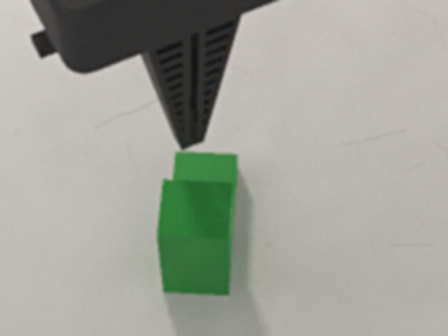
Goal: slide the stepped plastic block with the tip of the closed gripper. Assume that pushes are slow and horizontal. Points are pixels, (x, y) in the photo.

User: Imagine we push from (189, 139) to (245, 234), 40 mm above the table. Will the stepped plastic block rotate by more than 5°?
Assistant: Yes
